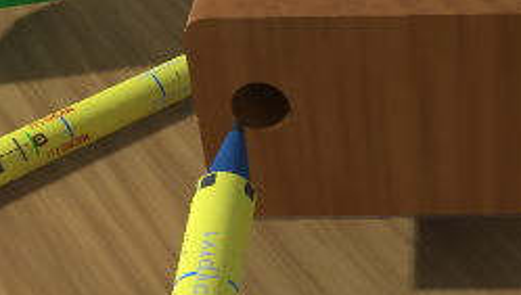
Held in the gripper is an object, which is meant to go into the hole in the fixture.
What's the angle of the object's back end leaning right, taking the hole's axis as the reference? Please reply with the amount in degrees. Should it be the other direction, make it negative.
1
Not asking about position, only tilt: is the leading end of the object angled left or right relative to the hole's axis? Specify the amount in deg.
1° left
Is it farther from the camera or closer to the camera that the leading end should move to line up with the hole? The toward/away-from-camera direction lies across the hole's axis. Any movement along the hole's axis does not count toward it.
farther
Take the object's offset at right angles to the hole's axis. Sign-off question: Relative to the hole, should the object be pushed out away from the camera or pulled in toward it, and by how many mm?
Out away from the camera, 1.6 mm
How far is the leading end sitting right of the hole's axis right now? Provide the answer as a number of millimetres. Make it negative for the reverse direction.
-2.7
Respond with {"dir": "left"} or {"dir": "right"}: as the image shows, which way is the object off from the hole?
{"dir": "left"}
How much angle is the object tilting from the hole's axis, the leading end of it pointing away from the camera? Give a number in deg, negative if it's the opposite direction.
-6
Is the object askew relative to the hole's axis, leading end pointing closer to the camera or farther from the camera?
closer
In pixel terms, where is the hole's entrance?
x=260, y=107
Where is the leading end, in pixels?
x=239, y=119
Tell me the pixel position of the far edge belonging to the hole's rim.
x=255, y=130
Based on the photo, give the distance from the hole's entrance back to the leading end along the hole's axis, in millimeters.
6.5
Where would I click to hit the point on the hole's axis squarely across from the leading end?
x=255, y=131
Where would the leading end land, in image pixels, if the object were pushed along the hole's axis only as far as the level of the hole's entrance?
x=245, y=95
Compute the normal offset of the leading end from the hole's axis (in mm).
3.2
